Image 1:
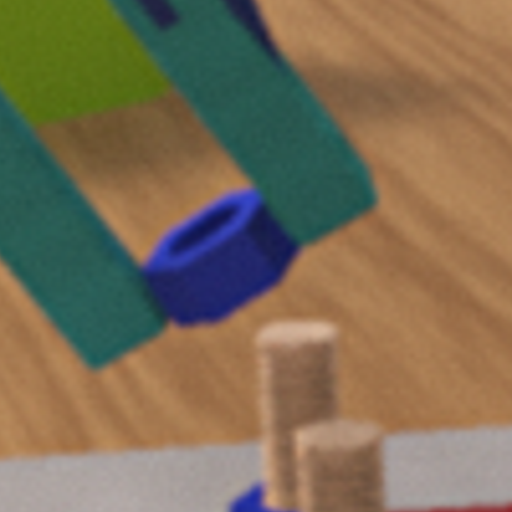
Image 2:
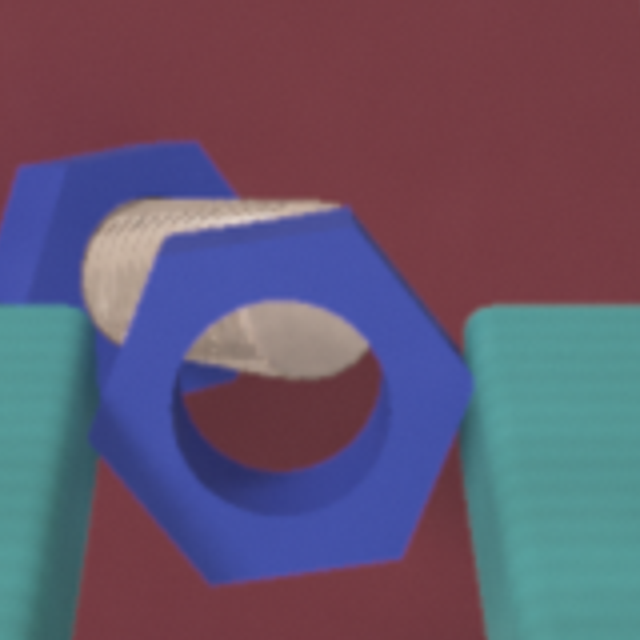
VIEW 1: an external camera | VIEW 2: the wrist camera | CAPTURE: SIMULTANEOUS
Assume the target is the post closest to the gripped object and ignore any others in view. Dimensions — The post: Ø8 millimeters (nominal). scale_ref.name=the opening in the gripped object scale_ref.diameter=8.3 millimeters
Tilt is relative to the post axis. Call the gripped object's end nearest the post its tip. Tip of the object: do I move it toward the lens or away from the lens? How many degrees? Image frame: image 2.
Toward the lens, 29°
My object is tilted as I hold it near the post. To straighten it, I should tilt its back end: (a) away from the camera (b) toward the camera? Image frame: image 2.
a
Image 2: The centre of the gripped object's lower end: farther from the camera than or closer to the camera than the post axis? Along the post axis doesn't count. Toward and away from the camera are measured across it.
closer
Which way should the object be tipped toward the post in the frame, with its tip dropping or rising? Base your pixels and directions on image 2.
dropping
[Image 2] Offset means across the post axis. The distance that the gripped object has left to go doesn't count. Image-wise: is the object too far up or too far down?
Too far down
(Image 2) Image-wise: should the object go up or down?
Up
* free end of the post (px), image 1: (297, 331)
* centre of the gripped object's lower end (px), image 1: (242, 287)
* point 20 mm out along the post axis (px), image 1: (289, 127)
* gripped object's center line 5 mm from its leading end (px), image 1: (214, 244)
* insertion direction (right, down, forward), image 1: [0.04, 0.99, 0.12]
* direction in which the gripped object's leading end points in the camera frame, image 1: [0.54, 0.83, 0.16]
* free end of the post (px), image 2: (317, 292)
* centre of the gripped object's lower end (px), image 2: (280, 374)
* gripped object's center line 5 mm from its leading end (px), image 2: (280, 400)
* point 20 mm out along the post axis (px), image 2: (609, 319)
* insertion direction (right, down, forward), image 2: [-0.50, -0.14, 0.86]
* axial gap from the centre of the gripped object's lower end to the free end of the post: 5.2 mm
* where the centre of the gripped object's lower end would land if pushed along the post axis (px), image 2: (220, 363)
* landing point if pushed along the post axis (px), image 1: (244, 340)
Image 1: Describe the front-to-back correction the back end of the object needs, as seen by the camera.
Leaning away from the camera
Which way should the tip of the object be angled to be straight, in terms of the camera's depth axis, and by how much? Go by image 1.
Toward the camera, 4°
